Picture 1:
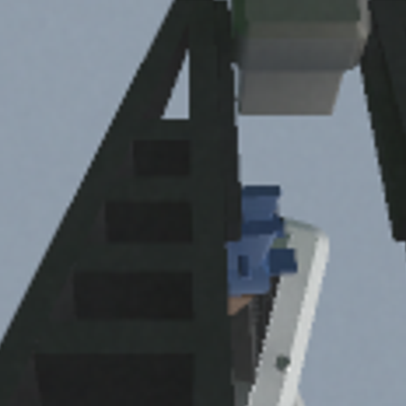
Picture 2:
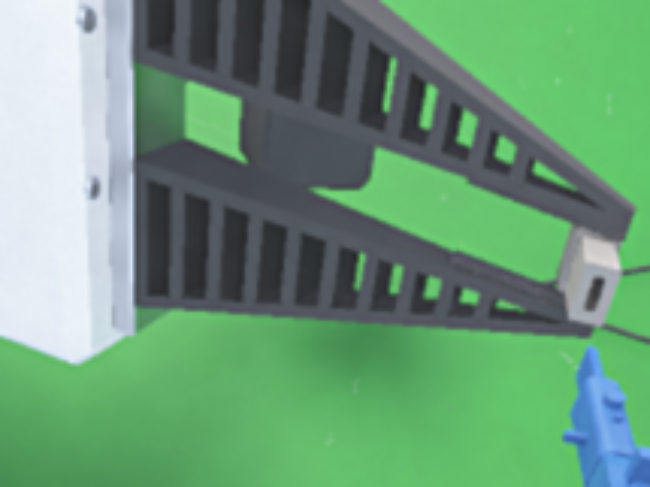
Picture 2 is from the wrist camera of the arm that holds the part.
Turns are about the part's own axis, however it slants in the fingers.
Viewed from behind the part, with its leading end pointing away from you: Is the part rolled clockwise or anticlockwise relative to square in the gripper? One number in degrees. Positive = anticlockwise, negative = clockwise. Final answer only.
-20
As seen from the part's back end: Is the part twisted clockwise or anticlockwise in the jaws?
Clockwise
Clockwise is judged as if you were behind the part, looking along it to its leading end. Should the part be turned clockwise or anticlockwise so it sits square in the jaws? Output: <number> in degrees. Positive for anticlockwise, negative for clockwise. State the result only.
+20
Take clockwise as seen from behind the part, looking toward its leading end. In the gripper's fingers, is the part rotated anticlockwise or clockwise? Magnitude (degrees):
20° clockwise
